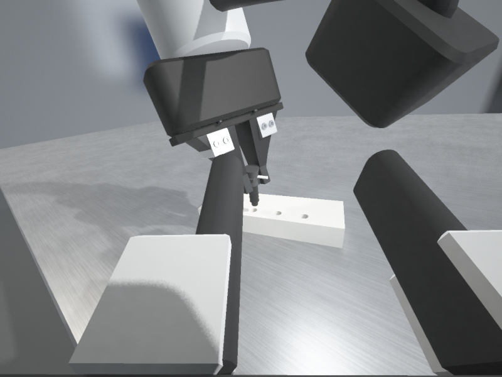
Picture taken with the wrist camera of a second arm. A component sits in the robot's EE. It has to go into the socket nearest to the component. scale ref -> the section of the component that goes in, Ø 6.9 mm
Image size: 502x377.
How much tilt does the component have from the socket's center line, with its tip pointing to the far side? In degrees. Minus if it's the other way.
10
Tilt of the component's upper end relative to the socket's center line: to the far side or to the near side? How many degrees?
Near side, 10 degrees
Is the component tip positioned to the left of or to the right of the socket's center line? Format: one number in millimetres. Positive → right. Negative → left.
2.3
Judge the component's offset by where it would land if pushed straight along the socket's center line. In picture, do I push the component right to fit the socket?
No
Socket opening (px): (253, 209)
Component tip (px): (254, 204)
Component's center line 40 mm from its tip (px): (251, 169)
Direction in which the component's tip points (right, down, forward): [0.09, 0.80, 0.59]
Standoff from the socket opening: 8.8 mm
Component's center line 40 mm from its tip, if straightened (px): (251, 166)
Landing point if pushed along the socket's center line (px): (255, 211)
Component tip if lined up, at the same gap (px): (252, 202)
